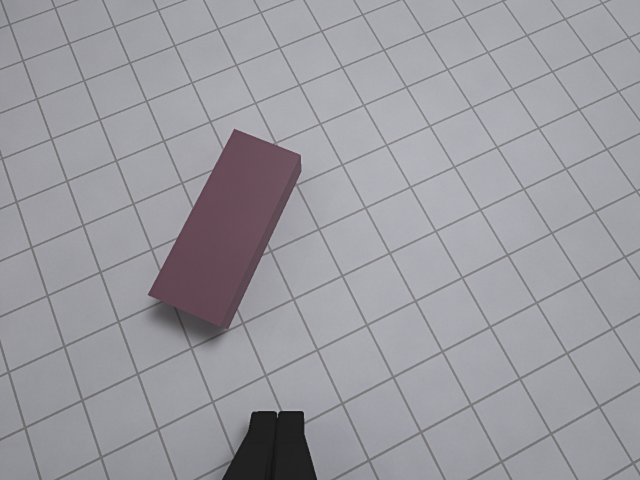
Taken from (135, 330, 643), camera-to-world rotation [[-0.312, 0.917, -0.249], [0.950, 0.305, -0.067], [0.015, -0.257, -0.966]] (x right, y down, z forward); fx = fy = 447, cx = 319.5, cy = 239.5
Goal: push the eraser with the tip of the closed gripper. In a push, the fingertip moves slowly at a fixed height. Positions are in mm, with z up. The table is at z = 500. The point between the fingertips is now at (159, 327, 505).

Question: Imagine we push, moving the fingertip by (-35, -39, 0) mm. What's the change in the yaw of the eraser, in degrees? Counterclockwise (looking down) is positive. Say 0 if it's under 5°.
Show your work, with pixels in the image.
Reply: The push goes from (278, 437) to (197, 280).
In the image, it goes mostly up.
The center of mass is at (231, 227).
The push's line passes left of the center of mass.
Pushing up, left of the center of mass, turns it clockwise.
Answer: -24
